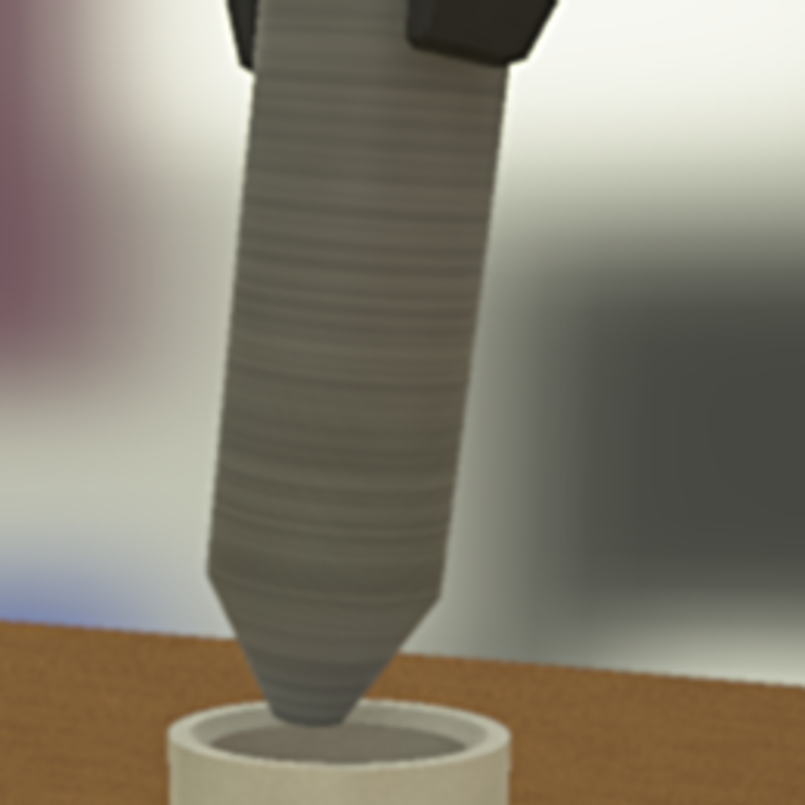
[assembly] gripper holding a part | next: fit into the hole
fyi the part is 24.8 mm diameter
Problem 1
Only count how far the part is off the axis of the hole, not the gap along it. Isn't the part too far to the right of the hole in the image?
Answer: No

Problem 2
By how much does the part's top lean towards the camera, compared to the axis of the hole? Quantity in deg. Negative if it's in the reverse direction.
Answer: 5

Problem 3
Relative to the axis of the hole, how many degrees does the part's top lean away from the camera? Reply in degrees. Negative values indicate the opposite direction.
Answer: -5

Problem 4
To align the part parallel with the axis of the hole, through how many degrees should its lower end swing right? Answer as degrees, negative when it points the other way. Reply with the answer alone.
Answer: 6

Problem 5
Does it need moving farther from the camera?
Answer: No.

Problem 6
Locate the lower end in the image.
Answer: [307, 716]

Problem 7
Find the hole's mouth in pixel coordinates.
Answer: [337, 731]

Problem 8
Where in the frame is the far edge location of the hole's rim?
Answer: [336, 706]

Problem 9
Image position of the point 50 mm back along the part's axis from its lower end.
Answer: [361, 239]

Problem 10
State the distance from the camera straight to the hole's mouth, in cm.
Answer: 21.6 cm

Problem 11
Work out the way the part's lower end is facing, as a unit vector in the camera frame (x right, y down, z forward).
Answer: [-0.07, 0.95, 0.31]

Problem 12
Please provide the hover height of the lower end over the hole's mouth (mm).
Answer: 0.6 mm

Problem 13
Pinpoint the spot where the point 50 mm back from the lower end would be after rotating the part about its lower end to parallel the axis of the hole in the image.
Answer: [311, 237]

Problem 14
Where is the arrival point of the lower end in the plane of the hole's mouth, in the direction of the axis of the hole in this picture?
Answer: [307, 722]
